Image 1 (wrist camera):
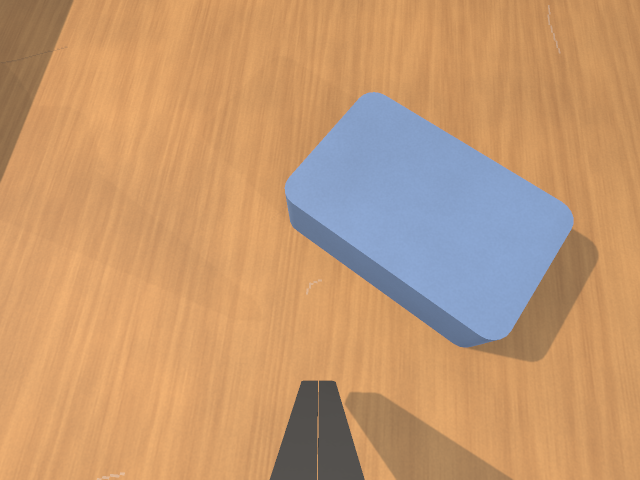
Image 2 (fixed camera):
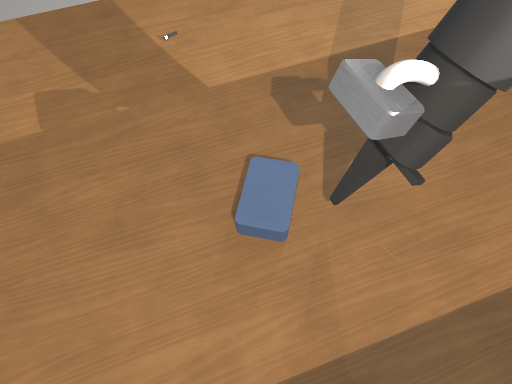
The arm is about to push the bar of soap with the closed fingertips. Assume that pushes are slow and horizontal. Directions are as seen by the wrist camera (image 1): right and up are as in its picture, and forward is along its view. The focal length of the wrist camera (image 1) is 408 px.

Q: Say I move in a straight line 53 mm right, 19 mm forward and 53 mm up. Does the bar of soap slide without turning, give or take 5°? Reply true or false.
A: false

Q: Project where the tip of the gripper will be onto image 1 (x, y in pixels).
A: (475, 209)

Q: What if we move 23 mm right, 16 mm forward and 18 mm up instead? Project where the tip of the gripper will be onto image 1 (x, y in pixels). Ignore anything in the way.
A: (387, 315)
